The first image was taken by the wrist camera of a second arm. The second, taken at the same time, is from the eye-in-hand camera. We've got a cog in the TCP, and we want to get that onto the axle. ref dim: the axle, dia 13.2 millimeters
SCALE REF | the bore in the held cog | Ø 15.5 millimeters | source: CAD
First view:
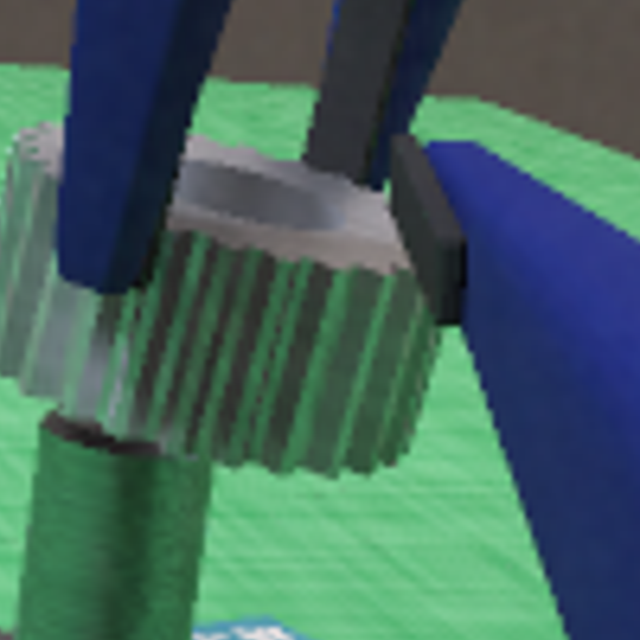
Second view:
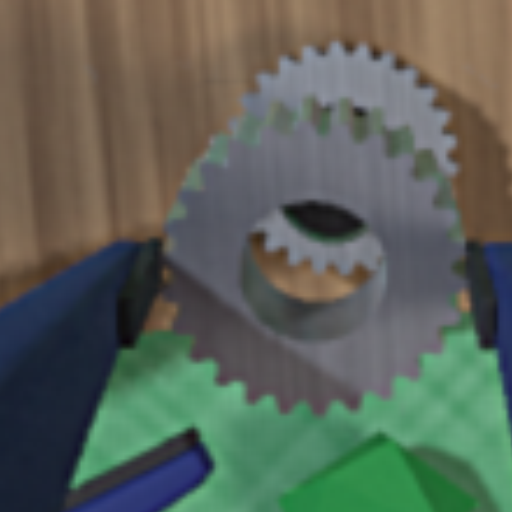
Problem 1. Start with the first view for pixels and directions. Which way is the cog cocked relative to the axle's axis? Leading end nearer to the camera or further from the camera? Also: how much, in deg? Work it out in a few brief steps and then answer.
If it were straight, the cog would be seen about 76° from end-on
It's seen about 73° from end-on
Its back end leans 76 - 73 = 3° nearer to the camera, so its leading end points further from the camera
So: 3 degrees further

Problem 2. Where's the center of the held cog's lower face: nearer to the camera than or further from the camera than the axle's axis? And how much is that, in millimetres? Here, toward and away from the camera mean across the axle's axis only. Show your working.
Leading end at (187, 384), axle at (131, 418)
Gap along the axis ≈ 4.0 mm
Pushed straight on, it lands at (180, 438)
Its miss has a component of 12.4 px nearer to the camera
Scale that way ≈ 3.55 px/mm
Offset = 12.4 / 3.55 = 3.5 mm
So: 3.5 mm nearer

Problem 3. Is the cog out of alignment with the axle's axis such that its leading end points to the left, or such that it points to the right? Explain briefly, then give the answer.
Leading end at (187, 384)
10 mm back along its center line: (223, 253)
If it were straight, that would be at (206, 248)
The difference has a component of 17.2 px to the right
At about 14.17 px/mm, that's 17.2 / 14.17 = 1.2 mm
Its back end leans asin(1.2 / 10) = 7° that way, so its leading end points to the left
So: left
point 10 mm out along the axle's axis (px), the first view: (148, 285)
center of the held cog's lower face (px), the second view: (317, 235)
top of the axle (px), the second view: (332, 189)
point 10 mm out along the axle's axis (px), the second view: (329, 199)
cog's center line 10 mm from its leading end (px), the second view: (314, 260)
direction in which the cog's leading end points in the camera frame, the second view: [0.04, -0.27, 0.96]
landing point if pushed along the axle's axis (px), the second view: (318, 231)
